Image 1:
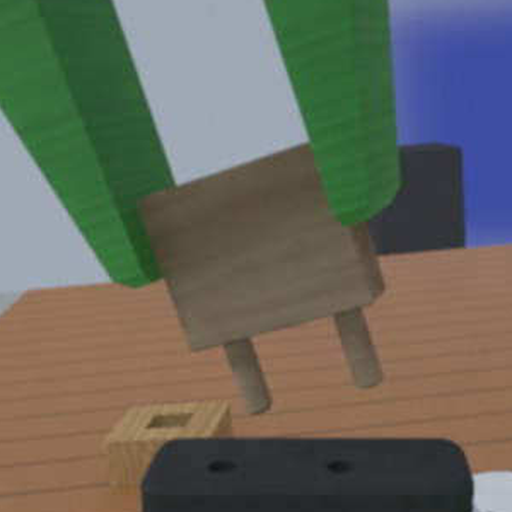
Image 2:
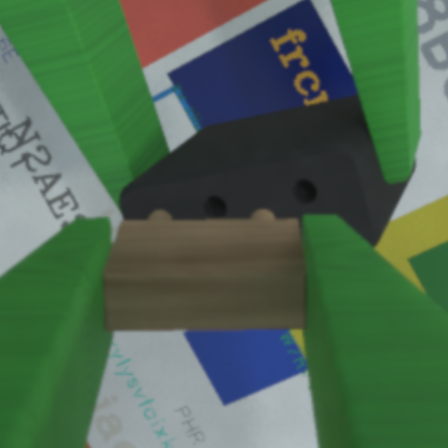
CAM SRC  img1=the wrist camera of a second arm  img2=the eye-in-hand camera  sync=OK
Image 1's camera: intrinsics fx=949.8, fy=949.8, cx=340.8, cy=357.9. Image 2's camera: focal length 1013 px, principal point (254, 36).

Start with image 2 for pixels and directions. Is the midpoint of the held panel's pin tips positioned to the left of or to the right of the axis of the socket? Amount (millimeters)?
Left, 5 mm

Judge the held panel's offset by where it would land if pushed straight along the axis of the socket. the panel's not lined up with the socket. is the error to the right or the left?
to the left

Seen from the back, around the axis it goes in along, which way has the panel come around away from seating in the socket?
Clockwise

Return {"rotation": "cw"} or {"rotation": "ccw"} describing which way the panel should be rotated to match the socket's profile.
{"rotation": "ccw"}

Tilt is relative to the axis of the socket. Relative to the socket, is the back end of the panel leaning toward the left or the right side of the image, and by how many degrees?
Toward the right side, 18 degrees

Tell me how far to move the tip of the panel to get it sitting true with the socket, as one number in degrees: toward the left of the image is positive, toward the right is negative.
-18°

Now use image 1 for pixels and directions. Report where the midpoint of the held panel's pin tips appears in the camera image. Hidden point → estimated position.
(314, 398)

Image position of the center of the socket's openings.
(281, 466)

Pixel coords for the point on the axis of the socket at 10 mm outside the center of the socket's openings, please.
(279, 400)

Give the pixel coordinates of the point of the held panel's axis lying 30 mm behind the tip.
(243, 188)

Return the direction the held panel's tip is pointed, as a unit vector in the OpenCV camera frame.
[0.31, 0.93, 0.22]

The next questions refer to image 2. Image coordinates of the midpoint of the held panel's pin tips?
(211, 220)

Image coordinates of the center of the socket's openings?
(259, 199)

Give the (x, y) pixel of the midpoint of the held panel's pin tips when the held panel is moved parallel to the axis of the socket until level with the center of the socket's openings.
(231, 199)

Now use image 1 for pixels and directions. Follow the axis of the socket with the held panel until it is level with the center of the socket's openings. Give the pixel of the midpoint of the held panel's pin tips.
(315, 469)
